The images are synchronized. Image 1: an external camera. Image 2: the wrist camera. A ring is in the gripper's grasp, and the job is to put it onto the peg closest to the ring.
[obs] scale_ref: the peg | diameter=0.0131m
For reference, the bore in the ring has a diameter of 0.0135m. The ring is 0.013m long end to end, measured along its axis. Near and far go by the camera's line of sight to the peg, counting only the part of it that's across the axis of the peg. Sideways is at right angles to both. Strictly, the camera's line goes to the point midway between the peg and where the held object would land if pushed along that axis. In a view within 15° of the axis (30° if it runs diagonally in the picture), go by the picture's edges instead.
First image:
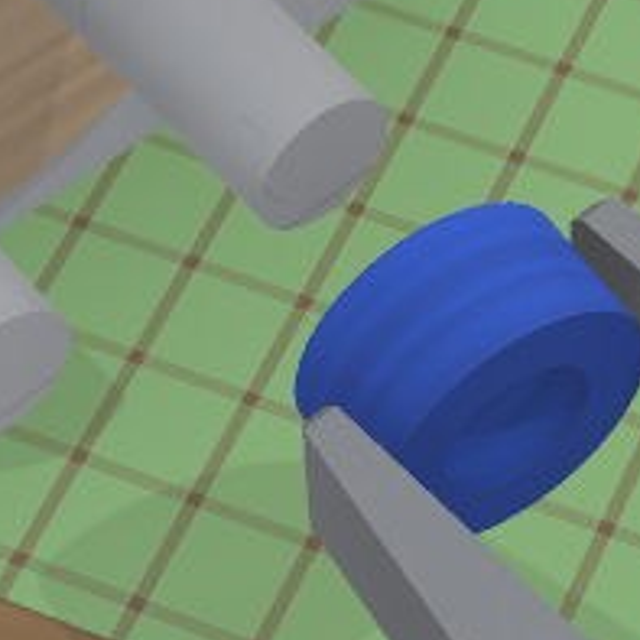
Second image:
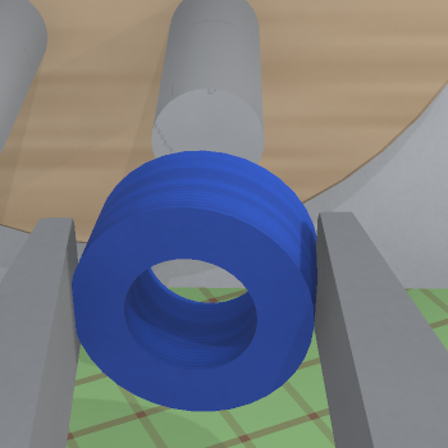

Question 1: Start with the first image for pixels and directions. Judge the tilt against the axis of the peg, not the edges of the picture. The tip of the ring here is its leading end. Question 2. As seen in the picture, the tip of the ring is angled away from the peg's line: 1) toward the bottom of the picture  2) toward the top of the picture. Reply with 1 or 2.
2
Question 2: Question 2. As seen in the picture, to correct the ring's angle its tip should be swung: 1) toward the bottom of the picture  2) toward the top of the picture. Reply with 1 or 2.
1
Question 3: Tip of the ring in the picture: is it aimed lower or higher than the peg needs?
higher
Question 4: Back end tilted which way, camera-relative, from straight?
Toward the camera.
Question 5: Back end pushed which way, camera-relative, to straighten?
Away from the camera.
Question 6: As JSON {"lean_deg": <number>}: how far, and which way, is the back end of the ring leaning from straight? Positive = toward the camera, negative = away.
{"lean_deg": 2}
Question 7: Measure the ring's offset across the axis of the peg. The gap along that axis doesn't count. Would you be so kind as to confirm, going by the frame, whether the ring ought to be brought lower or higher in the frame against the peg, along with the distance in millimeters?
Higher, 2.9 mm
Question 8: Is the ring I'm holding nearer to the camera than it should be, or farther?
It's farther than it should be.
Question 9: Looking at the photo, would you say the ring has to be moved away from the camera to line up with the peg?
No
